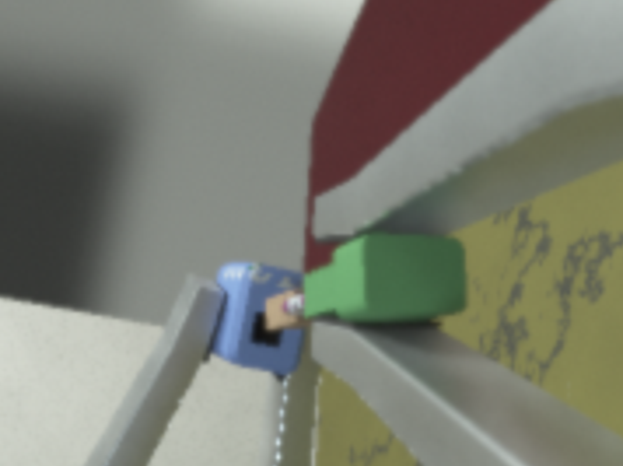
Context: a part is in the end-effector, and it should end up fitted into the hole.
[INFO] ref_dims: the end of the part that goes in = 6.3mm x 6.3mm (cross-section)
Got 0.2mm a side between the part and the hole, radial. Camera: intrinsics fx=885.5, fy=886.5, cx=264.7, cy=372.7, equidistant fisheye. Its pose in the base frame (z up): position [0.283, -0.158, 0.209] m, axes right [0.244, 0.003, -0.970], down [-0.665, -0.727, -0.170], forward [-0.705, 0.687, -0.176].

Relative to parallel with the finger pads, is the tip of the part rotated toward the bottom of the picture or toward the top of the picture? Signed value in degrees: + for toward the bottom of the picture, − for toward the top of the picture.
9

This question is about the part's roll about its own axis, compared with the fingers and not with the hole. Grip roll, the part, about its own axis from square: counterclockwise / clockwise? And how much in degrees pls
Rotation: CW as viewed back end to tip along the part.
Unclear from this view: probably between 26° clockwise and 4° counterclockwise. A closer look or another angle would help.

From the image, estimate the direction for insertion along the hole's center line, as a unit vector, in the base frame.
[-0.66, 0.74, 0.11]

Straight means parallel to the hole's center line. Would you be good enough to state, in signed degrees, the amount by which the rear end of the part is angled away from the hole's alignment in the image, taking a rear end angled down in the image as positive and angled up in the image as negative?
-9°

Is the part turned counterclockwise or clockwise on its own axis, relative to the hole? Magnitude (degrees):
Hard to tell from this view: somewhere between 12° clockwise and 18° counterclockwise. I'd look again from closer, or from another side.

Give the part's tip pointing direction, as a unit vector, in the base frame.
[-0.77, 0.62, 0.13]

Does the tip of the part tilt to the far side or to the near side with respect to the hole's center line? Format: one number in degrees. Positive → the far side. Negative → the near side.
-1

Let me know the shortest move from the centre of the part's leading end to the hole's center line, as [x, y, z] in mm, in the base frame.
[-2.8, -2.4, -0.4]
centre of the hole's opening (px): [267, 329]
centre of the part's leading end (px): [280, 314]
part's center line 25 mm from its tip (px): [327, 300]
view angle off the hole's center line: 16°
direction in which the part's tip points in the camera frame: [-0.31, 0.04, 0.95]
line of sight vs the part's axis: 20°
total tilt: 9°
